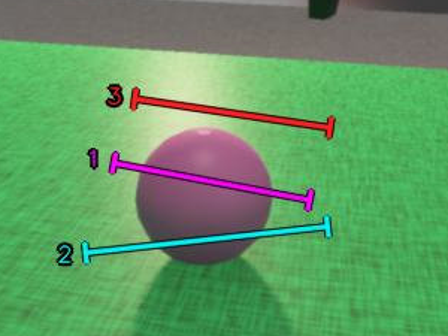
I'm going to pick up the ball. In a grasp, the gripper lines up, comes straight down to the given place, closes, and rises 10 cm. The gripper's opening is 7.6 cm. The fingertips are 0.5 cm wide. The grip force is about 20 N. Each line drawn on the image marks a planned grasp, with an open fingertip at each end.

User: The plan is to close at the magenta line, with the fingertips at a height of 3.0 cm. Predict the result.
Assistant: It's held firmly, and lifts cleanly.
